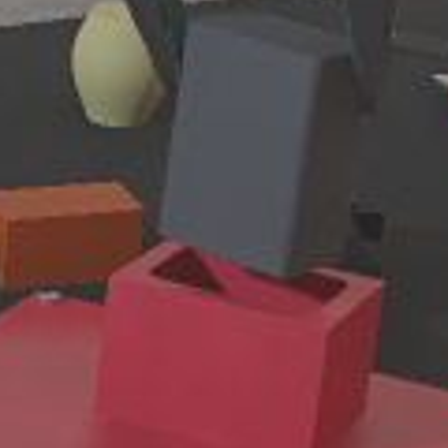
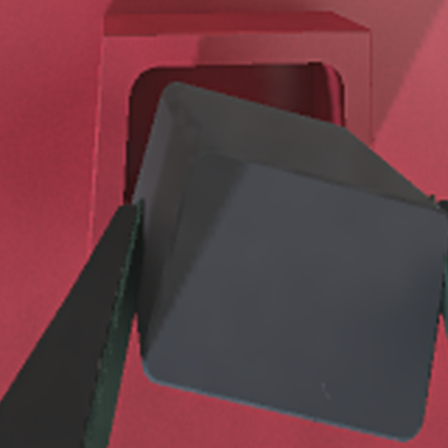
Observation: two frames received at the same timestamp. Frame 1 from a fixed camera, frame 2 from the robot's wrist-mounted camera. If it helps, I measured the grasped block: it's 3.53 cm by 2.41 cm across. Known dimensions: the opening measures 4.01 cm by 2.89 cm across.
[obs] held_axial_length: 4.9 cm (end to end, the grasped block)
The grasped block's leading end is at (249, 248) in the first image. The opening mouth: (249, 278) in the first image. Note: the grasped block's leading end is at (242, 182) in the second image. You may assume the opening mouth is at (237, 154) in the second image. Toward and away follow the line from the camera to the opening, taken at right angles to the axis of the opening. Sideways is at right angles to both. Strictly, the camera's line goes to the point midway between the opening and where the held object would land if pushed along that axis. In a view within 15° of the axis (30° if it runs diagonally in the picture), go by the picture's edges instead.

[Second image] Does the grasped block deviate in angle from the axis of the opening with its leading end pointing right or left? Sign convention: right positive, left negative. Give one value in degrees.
-1
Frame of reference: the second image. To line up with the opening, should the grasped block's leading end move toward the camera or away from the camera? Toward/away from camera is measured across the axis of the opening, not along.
Toward
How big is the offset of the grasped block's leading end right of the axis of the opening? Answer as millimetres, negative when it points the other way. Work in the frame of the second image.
-1.4
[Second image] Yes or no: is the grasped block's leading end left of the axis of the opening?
Yes
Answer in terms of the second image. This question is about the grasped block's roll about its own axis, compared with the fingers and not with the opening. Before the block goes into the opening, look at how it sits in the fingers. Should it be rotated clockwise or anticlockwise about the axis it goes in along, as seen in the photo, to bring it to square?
It should be rotated anticlockwise.
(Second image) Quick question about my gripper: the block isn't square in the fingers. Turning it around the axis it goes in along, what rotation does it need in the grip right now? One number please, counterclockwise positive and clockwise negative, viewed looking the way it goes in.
15°
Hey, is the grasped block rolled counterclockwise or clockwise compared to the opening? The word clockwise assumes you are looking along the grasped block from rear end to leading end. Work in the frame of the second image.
Clockwise
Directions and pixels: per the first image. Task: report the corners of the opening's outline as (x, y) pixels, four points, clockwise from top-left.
(141, 274), (189, 243), (354, 281), (312, 315)
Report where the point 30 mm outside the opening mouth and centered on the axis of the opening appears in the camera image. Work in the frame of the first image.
(266, 148)
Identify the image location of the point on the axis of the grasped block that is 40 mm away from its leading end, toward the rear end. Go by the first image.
(276, 73)
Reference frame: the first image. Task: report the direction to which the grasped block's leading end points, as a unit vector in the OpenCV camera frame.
[-0.13, 0.93, 0.35]
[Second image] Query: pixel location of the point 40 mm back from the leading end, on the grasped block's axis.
(290, 265)
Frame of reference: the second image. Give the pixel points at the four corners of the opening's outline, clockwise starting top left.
(130, 67), (344, 61), (347, 244), (120, 257)
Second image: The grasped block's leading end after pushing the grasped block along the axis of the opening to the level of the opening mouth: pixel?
(236, 170)
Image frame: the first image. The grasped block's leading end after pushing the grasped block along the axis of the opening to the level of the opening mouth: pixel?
(244, 280)
